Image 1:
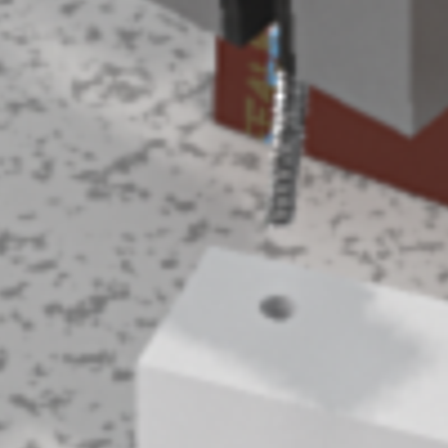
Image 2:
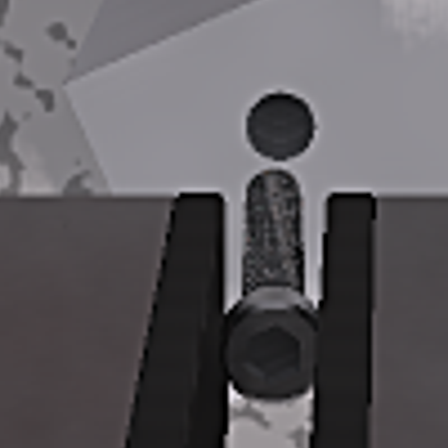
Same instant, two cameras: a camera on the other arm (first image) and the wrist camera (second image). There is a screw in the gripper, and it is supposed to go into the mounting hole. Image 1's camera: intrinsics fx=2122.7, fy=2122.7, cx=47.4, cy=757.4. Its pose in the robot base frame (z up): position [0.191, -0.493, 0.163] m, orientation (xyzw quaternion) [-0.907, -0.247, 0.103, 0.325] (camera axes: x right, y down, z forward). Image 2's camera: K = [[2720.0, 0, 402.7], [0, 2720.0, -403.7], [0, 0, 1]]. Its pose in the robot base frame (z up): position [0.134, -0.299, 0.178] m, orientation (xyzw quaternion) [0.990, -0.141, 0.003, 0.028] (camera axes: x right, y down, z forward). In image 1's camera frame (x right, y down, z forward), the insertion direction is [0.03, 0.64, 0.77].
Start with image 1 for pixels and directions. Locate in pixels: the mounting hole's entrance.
(278, 307)

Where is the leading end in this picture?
(279, 221)

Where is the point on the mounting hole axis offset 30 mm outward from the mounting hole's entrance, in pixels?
(297, 43)

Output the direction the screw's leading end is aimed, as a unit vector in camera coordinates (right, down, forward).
[0.00, 0.62, 0.78]

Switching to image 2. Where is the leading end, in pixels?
(273, 194)

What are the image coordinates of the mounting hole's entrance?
(280, 126)

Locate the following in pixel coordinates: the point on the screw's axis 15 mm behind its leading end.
(273, 280)

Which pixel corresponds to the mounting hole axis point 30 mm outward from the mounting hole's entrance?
(259, 291)

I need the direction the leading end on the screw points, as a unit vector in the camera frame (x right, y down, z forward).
[-0.05, -0.05, 1.00]

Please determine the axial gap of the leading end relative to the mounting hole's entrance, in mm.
11.0

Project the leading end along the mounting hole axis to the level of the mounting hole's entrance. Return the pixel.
(280, 140)

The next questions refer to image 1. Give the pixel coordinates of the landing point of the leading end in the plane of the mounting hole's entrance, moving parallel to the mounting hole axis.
(273, 311)

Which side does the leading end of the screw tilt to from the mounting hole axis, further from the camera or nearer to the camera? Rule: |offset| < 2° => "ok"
ok

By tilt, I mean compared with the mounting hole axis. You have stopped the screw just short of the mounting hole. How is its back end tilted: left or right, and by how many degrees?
Right, 2°

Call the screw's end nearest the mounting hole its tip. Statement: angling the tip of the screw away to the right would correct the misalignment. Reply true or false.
true

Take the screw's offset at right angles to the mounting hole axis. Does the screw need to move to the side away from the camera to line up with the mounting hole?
Yes

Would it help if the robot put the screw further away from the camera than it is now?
Yes
